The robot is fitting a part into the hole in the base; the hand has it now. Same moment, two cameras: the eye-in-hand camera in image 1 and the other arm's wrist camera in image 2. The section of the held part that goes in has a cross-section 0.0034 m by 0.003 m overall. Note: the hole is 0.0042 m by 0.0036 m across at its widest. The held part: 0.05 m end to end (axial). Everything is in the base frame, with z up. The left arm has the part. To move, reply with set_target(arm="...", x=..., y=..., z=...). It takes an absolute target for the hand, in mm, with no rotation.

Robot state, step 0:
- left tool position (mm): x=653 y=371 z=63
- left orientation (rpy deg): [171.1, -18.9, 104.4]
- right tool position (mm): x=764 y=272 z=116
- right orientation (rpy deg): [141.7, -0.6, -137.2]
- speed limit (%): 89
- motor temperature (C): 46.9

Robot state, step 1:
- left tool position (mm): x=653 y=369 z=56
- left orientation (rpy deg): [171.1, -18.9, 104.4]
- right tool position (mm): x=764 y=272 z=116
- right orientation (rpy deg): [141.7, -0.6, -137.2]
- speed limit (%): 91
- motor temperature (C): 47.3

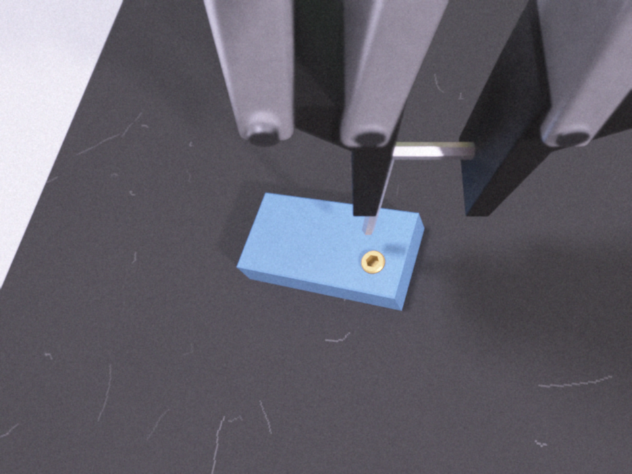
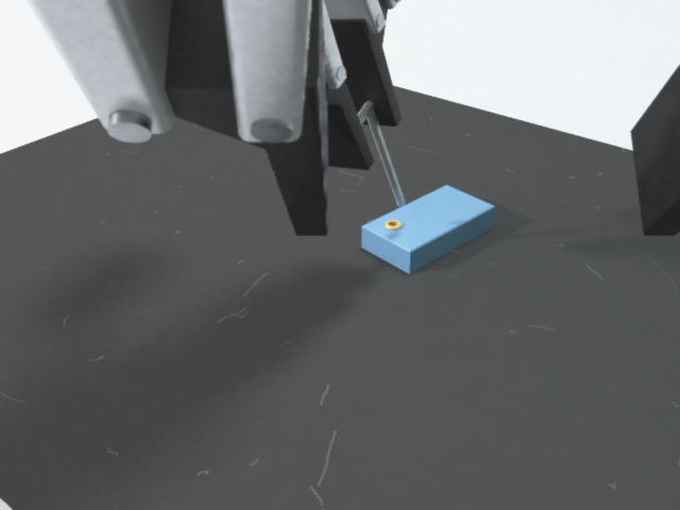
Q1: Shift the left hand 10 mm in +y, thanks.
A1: set_target(arm="left", x=653, y=379, z=56)
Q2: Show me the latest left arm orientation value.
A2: [171.1, -18.9, 104.4]
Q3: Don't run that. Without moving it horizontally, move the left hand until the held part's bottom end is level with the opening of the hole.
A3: set_target(arm="left", x=653, y=369, z=45)
